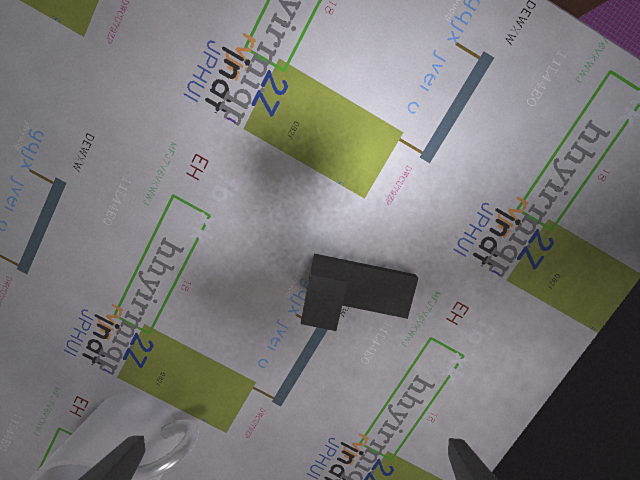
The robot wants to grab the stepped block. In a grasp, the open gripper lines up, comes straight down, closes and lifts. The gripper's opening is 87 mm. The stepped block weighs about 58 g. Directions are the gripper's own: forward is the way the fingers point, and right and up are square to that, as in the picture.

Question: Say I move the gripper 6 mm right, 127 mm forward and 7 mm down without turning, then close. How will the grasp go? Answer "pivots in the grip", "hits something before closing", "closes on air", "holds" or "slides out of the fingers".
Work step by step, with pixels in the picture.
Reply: Open fingertips: (252, 307) and (394, 307)
Their height above the table: 65 mm
Way in: clear.
Between the pads: nothing. They close 5 mm short of it.
Answer: closes on air
